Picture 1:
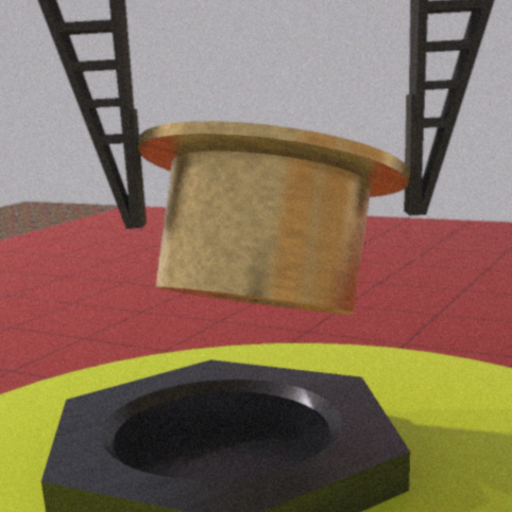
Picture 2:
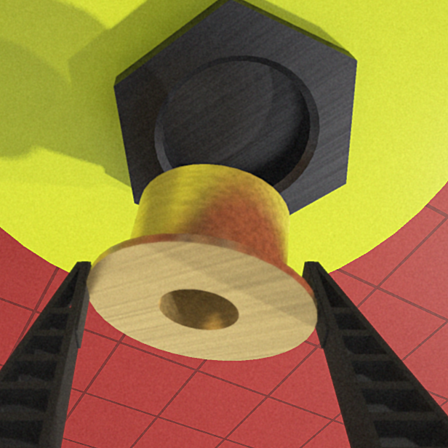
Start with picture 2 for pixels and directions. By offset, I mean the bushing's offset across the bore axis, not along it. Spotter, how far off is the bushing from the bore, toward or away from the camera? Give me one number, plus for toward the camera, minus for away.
-11.0 mm
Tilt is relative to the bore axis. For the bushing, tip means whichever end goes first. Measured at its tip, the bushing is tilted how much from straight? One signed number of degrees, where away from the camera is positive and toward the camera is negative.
-16°
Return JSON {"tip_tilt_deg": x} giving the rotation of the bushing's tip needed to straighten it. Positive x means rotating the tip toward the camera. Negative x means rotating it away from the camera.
{"tip_tilt_deg": -16}
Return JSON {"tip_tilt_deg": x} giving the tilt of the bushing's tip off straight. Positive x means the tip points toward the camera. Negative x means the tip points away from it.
{"tip_tilt_deg": 16}
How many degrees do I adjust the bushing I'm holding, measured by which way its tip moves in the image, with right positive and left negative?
-13°
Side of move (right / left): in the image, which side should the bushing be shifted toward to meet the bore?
Right
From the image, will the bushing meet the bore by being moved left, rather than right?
No
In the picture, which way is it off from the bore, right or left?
left
